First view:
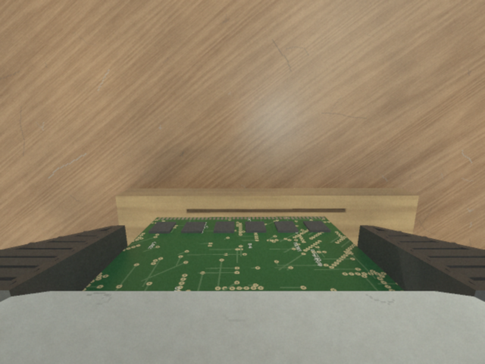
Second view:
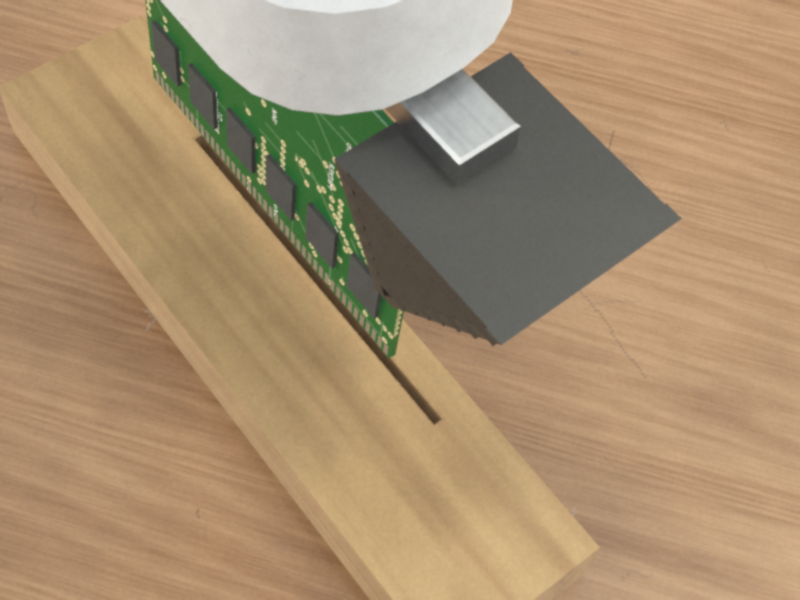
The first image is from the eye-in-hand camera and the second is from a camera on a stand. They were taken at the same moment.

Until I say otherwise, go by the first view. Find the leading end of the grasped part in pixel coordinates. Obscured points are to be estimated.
[241, 218]
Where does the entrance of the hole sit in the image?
[266, 210]
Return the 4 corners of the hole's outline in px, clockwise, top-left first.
[189, 209], [342, 208], [342, 212], [189, 212]
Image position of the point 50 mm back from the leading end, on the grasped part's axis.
[242, 269]
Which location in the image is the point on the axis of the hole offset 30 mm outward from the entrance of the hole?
[273, 234]
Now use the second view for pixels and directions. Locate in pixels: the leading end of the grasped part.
[267, 208]
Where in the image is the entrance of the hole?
[311, 269]
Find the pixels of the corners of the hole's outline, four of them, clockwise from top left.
[198, 142], [205, 138], [437, 412], [429, 417]
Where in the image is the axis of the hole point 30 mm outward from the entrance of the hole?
[310, 189]
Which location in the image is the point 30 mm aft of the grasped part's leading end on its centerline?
[268, 119]
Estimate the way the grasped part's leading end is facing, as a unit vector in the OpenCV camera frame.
[-0.10, 0.51, 0.85]
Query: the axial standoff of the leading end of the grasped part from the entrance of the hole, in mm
7.7 mm
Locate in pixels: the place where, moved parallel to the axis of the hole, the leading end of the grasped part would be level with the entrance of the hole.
[268, 228]
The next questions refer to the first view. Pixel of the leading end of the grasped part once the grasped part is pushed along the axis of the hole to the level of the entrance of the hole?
[241, 213]
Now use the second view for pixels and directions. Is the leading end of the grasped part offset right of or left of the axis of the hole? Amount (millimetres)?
Left, 8.8 mm
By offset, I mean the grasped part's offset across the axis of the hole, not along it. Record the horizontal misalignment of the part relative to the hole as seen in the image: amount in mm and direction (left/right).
8.8 mm left
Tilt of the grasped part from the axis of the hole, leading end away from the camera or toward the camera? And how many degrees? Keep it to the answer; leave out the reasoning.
Toward, 0.9°
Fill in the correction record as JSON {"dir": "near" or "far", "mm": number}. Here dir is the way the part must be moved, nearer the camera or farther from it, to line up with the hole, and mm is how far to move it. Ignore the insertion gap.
{"dir": "near", "mm": 10.9}
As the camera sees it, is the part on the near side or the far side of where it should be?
the far side
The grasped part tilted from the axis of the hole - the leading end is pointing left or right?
Left
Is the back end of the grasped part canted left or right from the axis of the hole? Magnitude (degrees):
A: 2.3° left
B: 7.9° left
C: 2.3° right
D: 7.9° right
C
